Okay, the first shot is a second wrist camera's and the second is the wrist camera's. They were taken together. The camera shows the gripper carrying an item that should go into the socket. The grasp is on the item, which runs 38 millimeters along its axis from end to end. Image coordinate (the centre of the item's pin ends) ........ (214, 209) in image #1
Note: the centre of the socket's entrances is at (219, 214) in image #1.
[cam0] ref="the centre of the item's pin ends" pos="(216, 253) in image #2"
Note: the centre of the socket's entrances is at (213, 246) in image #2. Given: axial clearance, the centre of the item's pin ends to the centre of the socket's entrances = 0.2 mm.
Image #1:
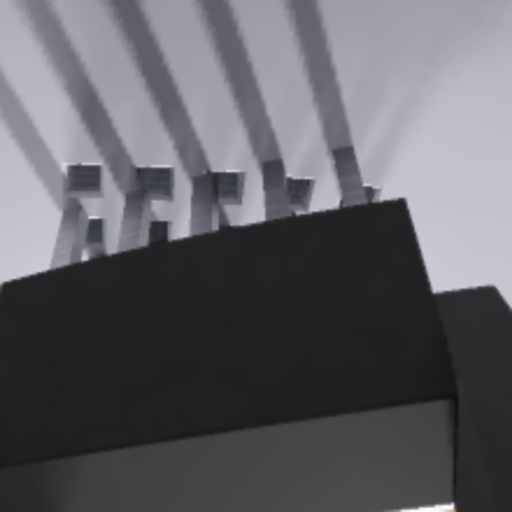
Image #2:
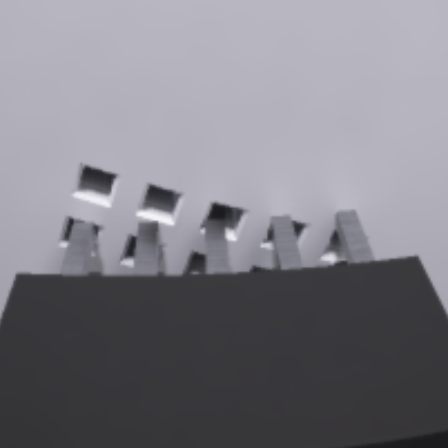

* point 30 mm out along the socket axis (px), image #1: (219, 418)
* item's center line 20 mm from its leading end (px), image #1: (213, 332)
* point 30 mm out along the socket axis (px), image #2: (225, 433)
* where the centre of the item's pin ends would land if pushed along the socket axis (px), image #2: (216, 252)
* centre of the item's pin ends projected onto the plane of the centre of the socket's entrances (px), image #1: (214, 208)

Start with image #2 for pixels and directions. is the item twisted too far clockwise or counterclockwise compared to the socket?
counterclockwise

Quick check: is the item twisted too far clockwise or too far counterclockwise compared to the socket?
counterclockwise

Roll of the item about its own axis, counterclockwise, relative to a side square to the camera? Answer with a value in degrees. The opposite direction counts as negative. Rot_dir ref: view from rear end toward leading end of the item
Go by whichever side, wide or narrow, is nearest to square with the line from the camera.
0

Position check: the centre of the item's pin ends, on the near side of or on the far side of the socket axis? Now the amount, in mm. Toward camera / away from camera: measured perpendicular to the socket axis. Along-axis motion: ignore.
far side, 1.0 mm

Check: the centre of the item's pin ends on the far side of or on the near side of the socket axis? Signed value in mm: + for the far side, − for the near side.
1.0

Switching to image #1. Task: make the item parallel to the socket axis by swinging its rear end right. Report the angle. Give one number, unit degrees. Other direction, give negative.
0
